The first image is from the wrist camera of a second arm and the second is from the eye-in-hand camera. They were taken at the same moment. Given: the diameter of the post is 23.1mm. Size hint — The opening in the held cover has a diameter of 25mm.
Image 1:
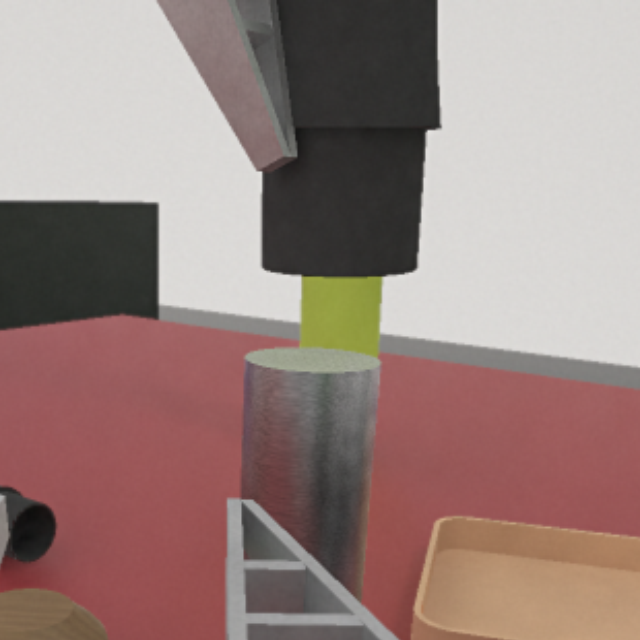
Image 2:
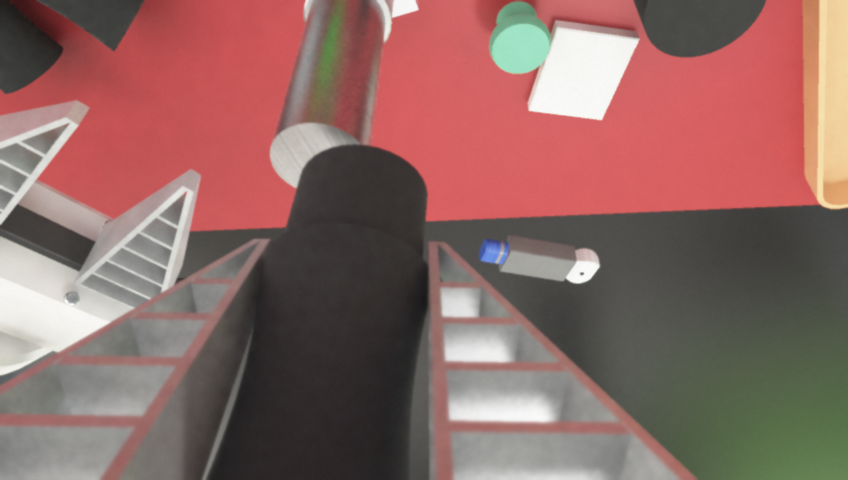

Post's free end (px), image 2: (319, 161)
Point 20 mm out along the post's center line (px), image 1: (319, 236)
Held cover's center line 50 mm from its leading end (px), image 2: (323, 416)
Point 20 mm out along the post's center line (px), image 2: (306, 226)
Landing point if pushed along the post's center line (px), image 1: (333, 347)
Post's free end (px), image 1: (312, 359)
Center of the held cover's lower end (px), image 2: (363, 192)
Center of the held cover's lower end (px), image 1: (338, 268)
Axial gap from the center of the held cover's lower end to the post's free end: 14 mm
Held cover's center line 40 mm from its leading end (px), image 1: (348, 15)
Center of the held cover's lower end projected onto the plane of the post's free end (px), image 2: (369, 147)

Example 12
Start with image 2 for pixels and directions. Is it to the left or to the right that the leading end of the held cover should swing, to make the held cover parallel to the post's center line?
Left

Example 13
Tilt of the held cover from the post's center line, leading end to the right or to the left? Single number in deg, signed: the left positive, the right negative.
-2
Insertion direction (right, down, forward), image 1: [-0.03, 0.95, 0.32]

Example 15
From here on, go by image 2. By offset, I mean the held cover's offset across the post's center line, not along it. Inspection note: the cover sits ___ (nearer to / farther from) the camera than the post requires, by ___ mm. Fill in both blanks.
Nearer to, 7 mm
